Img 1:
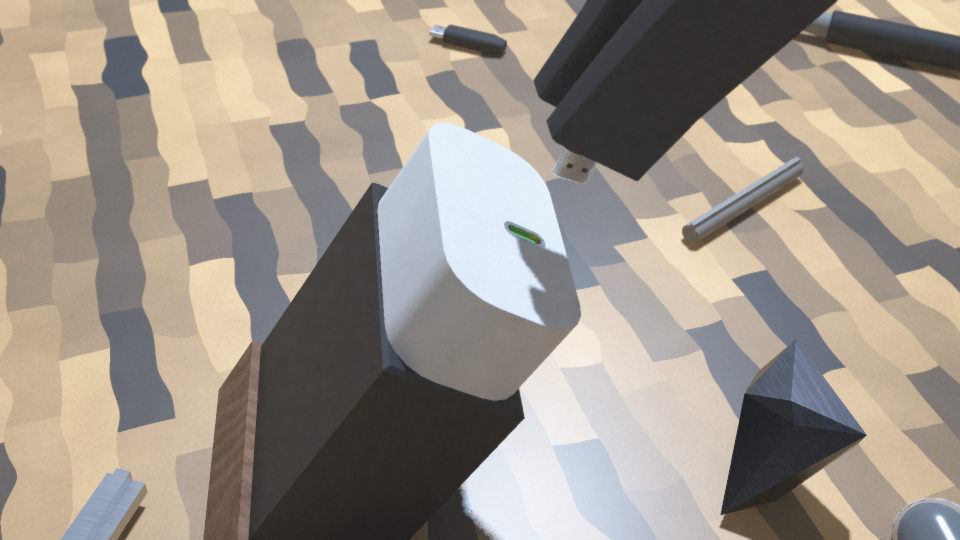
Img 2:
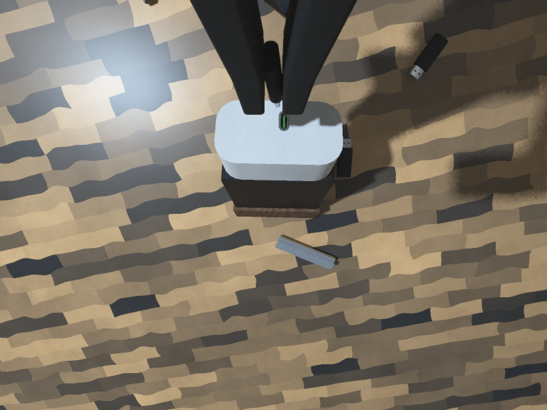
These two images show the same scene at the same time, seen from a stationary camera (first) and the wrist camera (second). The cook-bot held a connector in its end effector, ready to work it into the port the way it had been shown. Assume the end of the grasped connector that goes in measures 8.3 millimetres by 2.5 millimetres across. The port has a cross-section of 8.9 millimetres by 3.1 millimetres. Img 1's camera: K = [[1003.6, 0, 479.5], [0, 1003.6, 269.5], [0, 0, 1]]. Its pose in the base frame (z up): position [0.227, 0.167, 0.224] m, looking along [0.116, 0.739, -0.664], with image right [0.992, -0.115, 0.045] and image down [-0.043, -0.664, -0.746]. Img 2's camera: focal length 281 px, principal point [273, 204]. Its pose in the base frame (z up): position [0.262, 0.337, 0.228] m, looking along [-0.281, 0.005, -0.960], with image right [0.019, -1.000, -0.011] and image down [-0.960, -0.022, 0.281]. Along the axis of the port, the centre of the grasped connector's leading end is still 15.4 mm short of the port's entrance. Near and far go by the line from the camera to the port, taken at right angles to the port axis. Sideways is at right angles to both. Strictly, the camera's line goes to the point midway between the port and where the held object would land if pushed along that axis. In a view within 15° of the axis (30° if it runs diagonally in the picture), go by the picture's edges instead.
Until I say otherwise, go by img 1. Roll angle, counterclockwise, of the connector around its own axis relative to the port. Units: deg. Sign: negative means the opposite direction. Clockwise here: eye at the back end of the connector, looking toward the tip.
1

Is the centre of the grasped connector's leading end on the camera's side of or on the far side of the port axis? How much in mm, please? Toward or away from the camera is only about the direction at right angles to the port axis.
Far side, 3.8 mm

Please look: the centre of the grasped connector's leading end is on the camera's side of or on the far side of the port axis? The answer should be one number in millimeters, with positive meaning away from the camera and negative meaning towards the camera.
3.8

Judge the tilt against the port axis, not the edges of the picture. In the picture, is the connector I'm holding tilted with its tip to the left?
No

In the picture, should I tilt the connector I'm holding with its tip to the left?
Yes
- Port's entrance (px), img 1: [524, 234]
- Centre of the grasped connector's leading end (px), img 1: [568, 177]
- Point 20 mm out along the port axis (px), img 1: [578, 168]
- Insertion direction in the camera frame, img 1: [-0.54, 0.67, 0.52]
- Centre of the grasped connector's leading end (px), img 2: [277, 98]
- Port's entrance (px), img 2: [284, 120]
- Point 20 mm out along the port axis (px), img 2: [285, 95]
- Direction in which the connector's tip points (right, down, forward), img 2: [0.09, 0.10, 0.99]
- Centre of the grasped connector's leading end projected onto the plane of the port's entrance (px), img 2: [276, 117]
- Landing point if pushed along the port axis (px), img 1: [528, 227]

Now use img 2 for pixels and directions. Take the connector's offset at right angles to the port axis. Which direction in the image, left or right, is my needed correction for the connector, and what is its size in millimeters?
Right, 3.5 mm

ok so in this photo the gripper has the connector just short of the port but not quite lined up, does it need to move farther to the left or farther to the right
farther to the right
